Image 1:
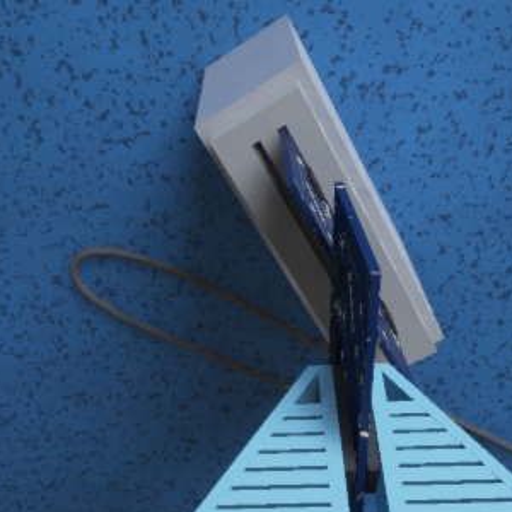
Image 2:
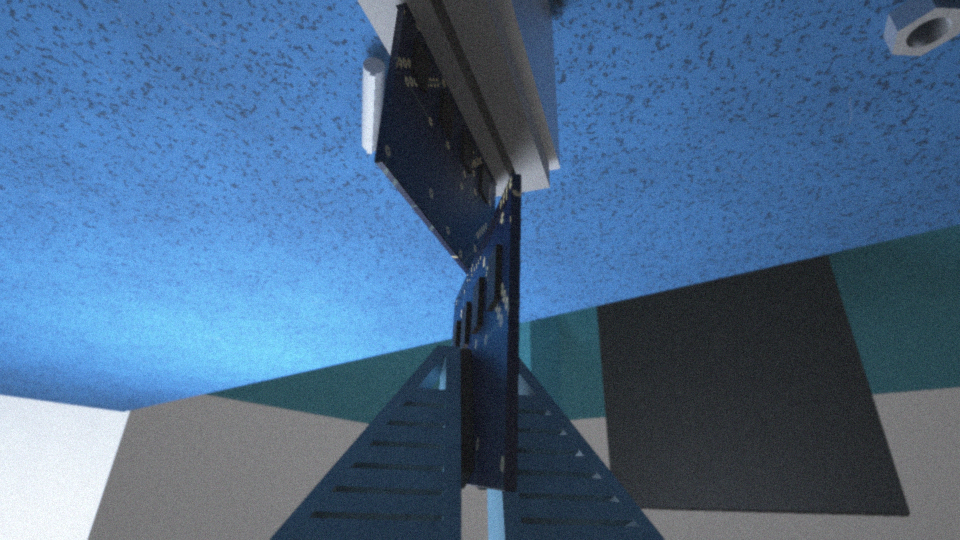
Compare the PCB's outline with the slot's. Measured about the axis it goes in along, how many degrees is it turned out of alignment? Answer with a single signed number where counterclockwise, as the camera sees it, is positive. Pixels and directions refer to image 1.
-29 degrees
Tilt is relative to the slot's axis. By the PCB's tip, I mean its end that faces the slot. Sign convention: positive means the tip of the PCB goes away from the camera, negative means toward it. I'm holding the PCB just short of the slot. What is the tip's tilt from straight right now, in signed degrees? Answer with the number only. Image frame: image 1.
3
